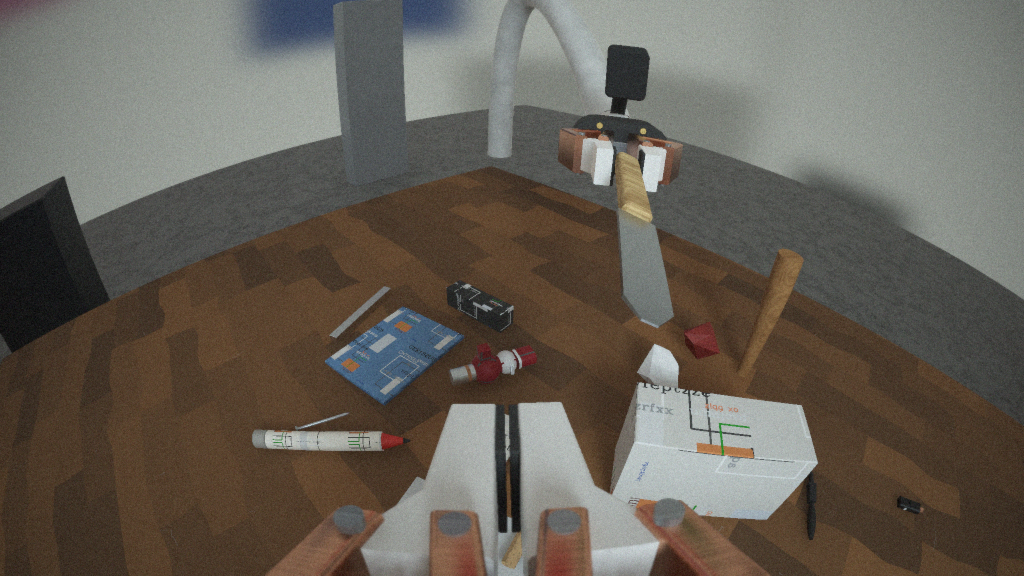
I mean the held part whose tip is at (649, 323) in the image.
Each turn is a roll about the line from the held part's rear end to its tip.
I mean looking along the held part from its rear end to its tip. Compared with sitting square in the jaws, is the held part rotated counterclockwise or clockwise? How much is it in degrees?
counterclockwise, 19°
